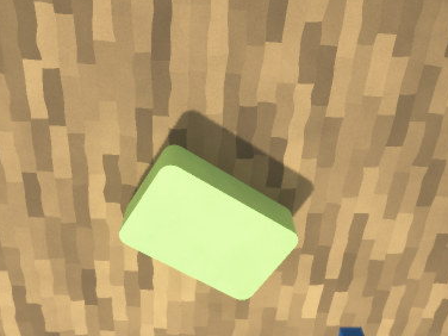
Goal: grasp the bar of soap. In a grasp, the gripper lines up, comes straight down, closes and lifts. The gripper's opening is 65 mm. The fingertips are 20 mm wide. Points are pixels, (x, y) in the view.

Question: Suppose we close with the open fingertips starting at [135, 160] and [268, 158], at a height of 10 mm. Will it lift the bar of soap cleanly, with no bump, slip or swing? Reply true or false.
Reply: false
